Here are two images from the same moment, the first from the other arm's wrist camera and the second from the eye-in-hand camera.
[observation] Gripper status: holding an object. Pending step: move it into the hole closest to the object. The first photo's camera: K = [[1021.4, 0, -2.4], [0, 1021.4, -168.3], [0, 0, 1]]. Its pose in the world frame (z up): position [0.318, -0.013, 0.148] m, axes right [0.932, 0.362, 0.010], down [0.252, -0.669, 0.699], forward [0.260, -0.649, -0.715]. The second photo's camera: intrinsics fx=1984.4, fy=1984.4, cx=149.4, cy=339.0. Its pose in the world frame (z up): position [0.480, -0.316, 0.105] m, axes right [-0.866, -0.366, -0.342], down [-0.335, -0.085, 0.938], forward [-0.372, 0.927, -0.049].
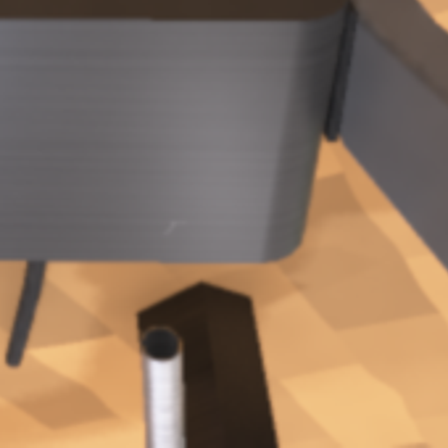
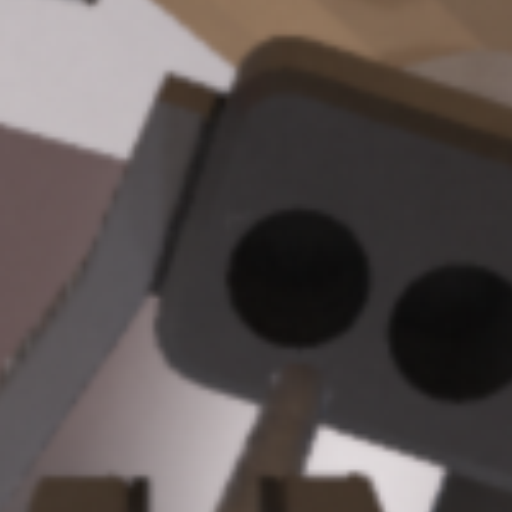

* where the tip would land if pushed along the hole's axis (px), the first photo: (174, 207)
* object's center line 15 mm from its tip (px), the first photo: (163, 412)
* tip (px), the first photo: (160, 343)
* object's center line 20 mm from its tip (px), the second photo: (276, 451)
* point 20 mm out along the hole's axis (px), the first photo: (173, 283)
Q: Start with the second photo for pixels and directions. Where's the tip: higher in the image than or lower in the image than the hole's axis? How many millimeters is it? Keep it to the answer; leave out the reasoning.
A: 5.1 mm lower
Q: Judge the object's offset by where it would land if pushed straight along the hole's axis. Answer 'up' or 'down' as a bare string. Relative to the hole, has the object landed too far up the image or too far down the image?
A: down
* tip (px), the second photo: (299, 391)
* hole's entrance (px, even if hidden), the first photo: (184, 180)
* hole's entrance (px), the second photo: (298, 279)
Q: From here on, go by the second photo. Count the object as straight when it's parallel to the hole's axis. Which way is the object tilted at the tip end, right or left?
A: Right
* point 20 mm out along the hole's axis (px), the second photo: (297, 323)
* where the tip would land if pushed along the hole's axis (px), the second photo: (300, 325)
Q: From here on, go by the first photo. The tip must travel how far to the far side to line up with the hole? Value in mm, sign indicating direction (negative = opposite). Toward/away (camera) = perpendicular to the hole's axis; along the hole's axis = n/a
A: 5.0
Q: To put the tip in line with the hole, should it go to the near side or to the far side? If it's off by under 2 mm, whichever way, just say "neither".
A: far side
